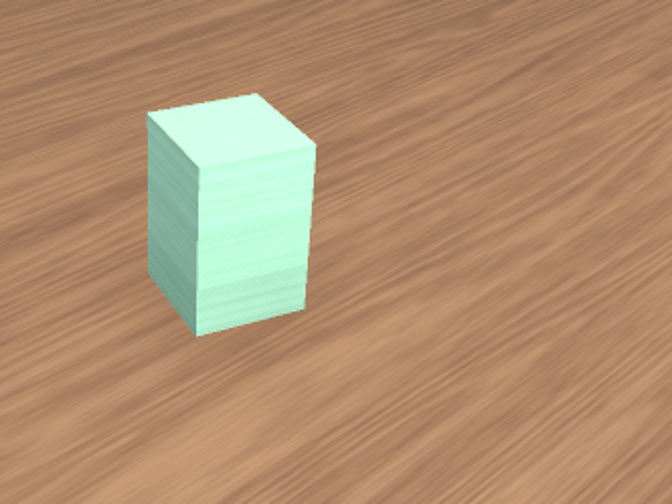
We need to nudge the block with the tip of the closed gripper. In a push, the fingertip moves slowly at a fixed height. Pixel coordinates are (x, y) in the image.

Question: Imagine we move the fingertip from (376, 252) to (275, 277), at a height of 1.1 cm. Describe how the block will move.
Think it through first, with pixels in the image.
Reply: In the image, it goes mostly left.
The center of mass is at (227, 212). Projected to the push's height, it's at (225, 264).
The push's line passes below the center of mass.
Pushing left, below the center of mass, turns it clockwise.
Answer: It slides, and turns clockwise by about 35° (seen from above).
